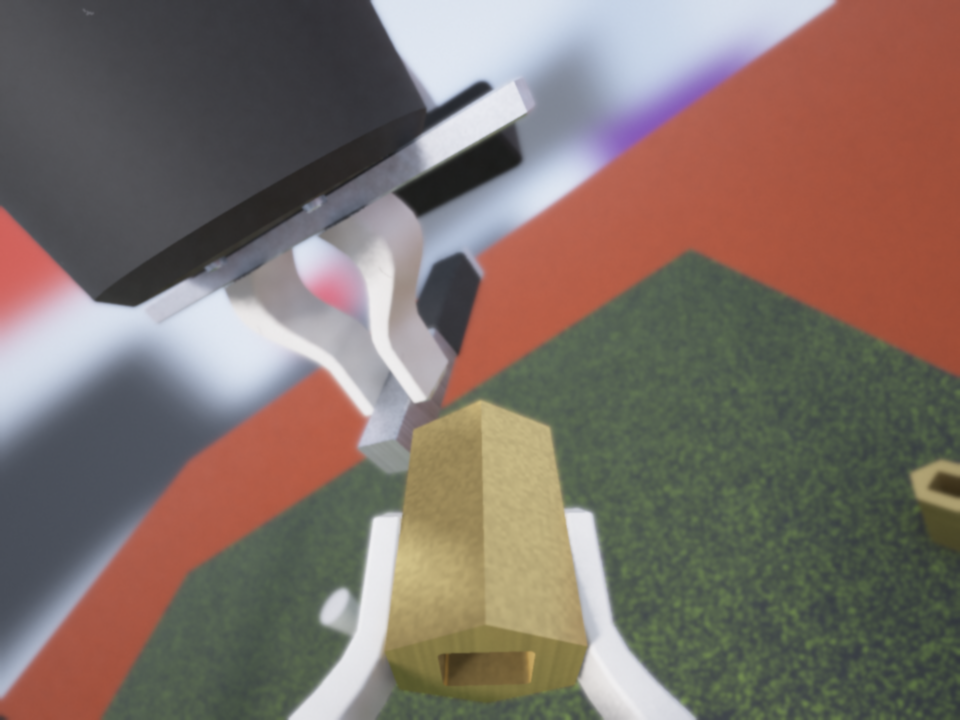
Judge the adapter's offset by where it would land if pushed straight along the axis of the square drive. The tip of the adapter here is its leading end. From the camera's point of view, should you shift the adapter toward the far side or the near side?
The far side
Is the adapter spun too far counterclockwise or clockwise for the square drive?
Clockwise
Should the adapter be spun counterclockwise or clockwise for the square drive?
Counterclockwise
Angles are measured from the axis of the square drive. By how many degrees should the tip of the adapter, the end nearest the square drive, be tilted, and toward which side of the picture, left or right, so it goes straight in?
9° to the right
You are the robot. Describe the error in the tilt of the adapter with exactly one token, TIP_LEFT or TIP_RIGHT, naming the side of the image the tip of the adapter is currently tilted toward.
TIP_LEFT
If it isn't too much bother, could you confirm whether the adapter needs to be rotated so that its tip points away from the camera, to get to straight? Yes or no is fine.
No
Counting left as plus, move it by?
20 mm
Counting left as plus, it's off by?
-20 mm
